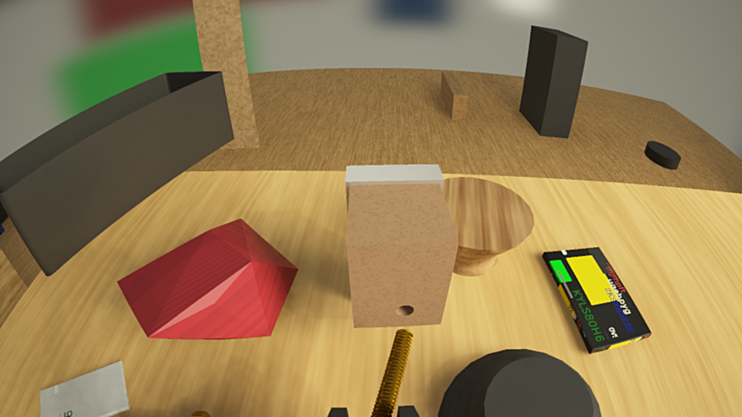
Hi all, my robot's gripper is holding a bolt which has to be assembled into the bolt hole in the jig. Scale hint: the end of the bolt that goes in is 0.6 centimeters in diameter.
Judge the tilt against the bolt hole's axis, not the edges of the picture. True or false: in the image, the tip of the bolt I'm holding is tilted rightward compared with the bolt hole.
True
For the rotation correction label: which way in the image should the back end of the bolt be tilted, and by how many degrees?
Right, 17°
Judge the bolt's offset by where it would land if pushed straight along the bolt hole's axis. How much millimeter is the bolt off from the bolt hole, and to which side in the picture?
0.9 mm to the left
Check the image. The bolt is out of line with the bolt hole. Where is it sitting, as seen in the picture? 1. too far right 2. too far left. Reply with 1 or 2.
2
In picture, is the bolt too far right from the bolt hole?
No
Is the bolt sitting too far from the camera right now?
No
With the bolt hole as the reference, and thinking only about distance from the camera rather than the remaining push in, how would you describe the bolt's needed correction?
Further from the camera
